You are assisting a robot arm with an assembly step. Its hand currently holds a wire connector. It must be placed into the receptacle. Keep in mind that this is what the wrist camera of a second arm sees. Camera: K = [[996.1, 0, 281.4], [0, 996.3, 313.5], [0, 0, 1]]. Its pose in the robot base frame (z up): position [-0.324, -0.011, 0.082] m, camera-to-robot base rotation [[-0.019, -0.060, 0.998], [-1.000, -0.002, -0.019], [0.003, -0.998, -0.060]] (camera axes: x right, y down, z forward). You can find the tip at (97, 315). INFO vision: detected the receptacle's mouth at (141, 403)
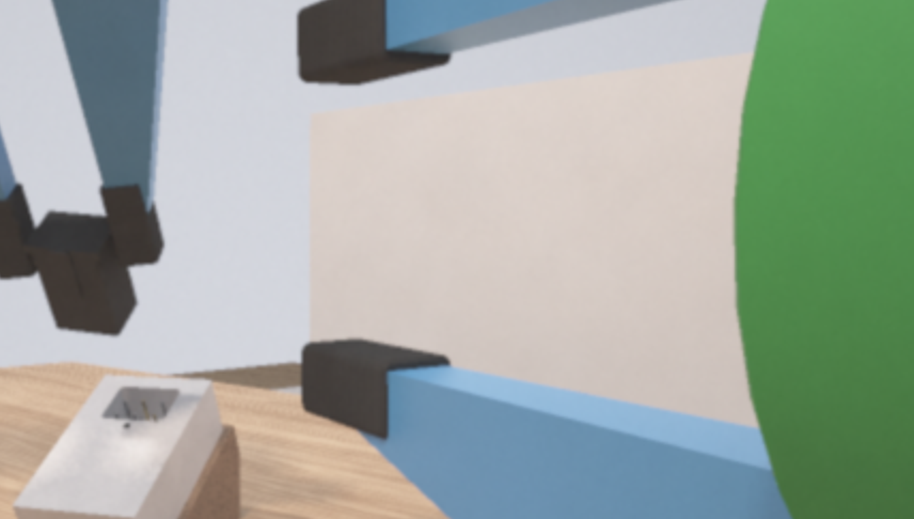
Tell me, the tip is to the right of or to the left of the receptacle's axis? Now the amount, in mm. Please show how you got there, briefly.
Tip at (97, 315), receptacle at (141, 403)
Gap along the axis ≈ 31.3 mm
Pushed straight in, it lands at (124, 407)
Its miss has a component of 17.1 px to the left
Scale that way ≈ 3.55 px/mm
Offset = 17.1 / 3.55 = 4.8 mm
Answer: 4.8 mm left
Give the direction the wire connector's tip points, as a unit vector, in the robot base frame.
[0.61, -0.11, -0.78]
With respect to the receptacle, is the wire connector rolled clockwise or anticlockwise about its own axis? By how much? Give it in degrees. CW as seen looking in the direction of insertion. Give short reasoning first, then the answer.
Across its tip, its midline runs from (66, 311) to (129, 319)
Matched to the receptacle, that would run from (65, 312) to (129, 319)
So it's rolled about 1° clockwise
Answer: 1° clockwise
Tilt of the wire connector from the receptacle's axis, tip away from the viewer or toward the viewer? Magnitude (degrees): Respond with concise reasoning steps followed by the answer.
Tip at (97, 315)
20 mm back along its center line: (80, 257)
If it were straight, that would be at (78, 250)
The difference has a component of 6.1 px toward the viewer
At about 1.67 px/mm, that's 6.1 / 1.67 = 3.7 mm
Its rear end leans asin(3.7 / 20) = 11° that way, so its tip points away from the viewer
Answer: 11° away
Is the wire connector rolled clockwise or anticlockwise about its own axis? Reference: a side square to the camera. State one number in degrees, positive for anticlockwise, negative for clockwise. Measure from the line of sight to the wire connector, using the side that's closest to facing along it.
-34
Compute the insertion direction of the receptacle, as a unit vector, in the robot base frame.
[0.46, -0.16, -0.87]
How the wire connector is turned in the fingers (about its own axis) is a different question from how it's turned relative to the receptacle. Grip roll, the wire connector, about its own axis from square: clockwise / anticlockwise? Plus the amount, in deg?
14° clockwise
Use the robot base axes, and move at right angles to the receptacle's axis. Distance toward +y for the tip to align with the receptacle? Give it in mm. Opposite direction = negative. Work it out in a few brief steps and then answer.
Move to the right ≈ 4.8 mm, along [0.16, -0.95, 0.27]
Move away from the viewer ≈ -0.3 mm, along [0.87, 0.27, 0.41]
y: 4.8 × -0.95 + -0.3 × 0.27 = -4.6 mm
Answer: -4.6
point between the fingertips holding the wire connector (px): (81, 262)
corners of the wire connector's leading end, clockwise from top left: (77, 294), (139, 301), (119, 337), (54, 329)
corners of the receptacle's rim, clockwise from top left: (121, 386), (182, 389), (162, 422), (99, 418)
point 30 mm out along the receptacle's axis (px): (116, 315)
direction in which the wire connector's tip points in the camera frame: [0.10, 0.74, 0.66]
